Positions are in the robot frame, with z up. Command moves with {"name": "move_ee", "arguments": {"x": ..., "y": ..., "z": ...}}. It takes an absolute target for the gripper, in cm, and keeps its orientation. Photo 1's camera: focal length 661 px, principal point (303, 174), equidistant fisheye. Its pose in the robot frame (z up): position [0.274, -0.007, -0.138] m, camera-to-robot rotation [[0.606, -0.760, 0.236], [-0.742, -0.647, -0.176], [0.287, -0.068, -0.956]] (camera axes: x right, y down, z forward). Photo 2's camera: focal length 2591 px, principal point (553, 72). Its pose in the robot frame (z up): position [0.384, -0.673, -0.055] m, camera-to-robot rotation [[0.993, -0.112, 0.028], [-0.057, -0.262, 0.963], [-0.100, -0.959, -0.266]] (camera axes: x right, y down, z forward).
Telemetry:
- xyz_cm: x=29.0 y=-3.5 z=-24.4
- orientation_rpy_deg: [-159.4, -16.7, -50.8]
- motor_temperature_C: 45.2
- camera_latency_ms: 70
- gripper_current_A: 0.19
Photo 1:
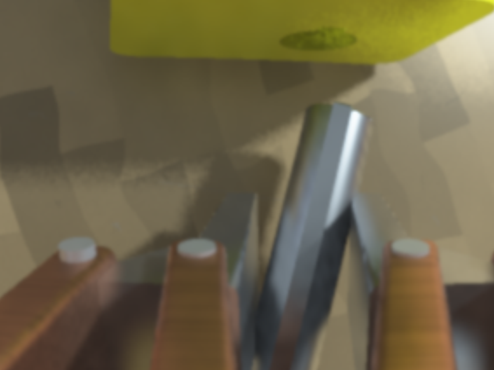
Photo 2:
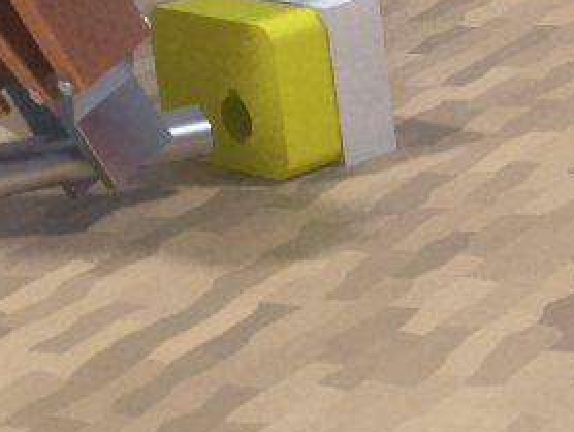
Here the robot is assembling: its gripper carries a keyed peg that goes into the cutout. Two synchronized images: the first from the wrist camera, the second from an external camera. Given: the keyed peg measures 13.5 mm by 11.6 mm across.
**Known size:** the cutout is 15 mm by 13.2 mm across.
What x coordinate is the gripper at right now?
29.0 cm

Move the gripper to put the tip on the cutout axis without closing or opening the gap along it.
{"name": "move_ee", "arguments": {"x": 28.8, "y": -3.2, "z": -24.4}}
